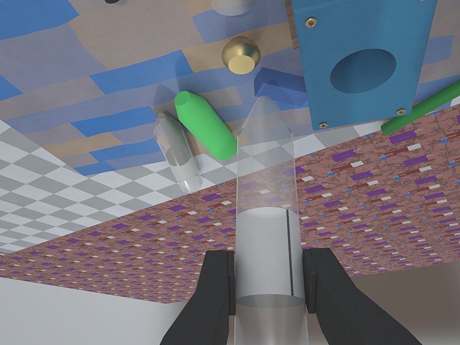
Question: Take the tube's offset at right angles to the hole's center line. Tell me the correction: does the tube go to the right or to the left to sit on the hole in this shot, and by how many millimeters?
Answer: To the right, 43.2 millimeters
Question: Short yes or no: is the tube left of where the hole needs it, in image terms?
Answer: Yes
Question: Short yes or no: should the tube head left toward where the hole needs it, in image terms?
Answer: No
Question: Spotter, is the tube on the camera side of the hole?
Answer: No
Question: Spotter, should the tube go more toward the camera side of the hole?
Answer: Yes
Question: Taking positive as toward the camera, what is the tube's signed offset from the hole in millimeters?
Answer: -4.3 mm
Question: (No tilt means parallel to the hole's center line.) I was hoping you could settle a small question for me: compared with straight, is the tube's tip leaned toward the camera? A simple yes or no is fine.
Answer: No
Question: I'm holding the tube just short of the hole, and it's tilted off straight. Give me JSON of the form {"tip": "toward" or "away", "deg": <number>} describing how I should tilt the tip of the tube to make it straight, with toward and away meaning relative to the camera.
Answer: {"tip": "toward", "deg": 3}
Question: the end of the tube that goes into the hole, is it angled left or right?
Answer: right
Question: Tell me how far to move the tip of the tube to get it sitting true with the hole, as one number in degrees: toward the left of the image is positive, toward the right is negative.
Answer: 2°
